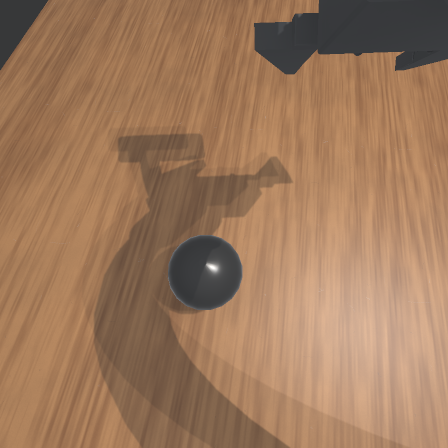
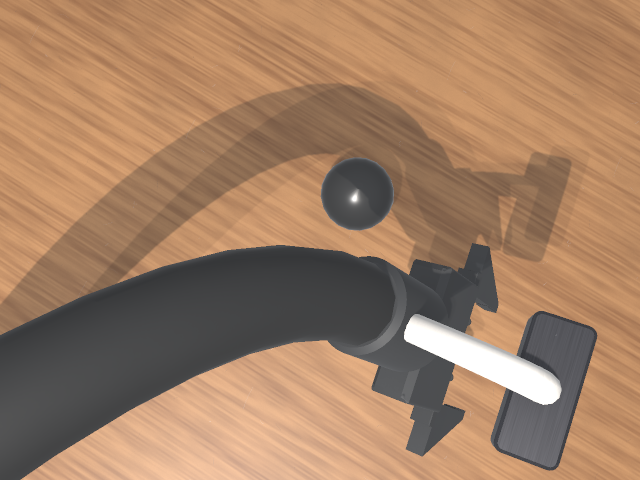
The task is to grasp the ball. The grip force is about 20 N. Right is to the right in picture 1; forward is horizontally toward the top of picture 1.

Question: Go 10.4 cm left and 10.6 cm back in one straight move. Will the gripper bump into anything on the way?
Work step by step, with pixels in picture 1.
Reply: Path of the gripper's tip: [345, 65] to [173, 214]
Height above the table: 12.0 cm to 12.0 cm
Nothing is in the way.
Answer: No
